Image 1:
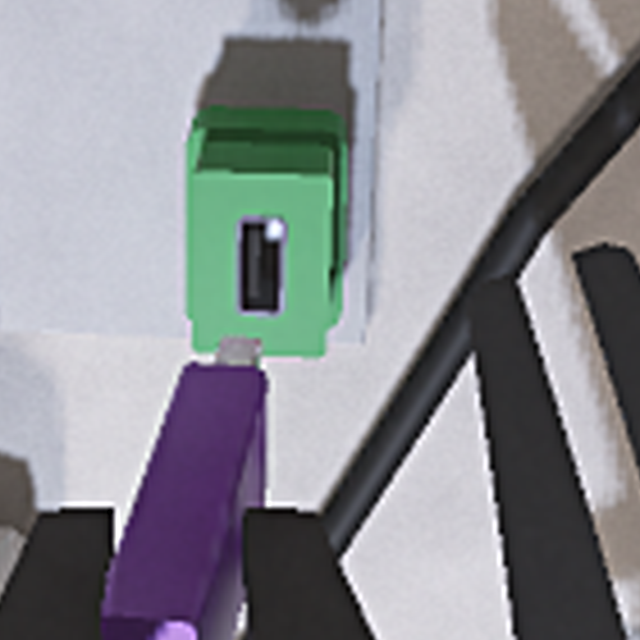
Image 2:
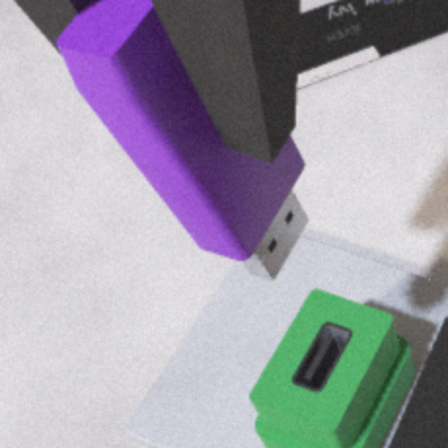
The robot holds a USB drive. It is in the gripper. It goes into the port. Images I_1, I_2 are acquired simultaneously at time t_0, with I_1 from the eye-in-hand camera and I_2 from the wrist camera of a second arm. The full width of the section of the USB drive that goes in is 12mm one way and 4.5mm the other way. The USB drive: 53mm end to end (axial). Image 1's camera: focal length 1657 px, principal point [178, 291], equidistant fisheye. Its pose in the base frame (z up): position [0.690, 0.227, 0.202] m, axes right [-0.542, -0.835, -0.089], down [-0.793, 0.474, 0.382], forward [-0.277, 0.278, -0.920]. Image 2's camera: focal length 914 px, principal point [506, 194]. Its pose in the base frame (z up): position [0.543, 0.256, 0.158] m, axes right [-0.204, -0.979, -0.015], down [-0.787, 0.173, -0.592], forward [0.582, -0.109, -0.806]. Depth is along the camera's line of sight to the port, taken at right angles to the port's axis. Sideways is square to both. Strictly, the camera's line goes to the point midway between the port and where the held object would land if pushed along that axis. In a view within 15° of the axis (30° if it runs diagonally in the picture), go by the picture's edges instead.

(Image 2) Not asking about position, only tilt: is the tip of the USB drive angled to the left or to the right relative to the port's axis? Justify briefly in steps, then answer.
Tip at [280, 247]
50 mm back along its center line: [137, 20]
If it were straight, that would be at [187, 8]
The difference has a component of 50.7 px to the left
At about 9.13 px/mm, that's 50.7 / 9.13 = 5.6 mm
Its back end leans asin(5.6 / 50) = 6° that way, so its tip points to the right
Answer: right
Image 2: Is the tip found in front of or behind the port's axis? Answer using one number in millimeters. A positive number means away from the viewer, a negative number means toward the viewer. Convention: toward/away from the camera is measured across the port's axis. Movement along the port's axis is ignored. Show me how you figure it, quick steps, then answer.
Image 2: tip at [280, 247], port at [322, 356]
Image 1: tip at [241, 383], port at [260, 266]
Let g be the gap along the axis, d the offset away from image 2's camera, and s the offset to the right in image 2
s ≈ 0.1 mm
In image 2 it looks 18.5 mm out along the axis: 0.48 g + 0.88 d = 18.5
In image 1 it looks 13.0 mm out along the axis: 0.37 g - 0.57 d - 0.73 s = 13.0
Solving: g = 36.8 mm, d = 1.0 mm
Answer: 1.0
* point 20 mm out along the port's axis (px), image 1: [253, 328]
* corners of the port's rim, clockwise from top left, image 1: [241, 220], [281, 221], [279, 312], [239, 310]
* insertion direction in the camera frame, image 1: [0.09, -0.38, 0.92]
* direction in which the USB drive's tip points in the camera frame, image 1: [0.18, -0.44, 0.88]
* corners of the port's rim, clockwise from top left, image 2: [326, 324], [350, 332], [318, 390], [294, 380]
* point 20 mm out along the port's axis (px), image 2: [302, 304]
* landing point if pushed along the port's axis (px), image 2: [321, 352]
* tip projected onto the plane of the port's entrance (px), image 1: [256, 261]
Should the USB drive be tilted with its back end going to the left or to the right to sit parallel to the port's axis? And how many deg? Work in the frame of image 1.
right, 5°
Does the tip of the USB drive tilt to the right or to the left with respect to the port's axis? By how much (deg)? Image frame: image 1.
right, 5°
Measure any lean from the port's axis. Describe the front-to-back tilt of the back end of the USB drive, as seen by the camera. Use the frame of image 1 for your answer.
Leaning away from the camera
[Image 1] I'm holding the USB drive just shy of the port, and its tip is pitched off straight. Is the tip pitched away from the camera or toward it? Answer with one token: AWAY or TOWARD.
TOWARD
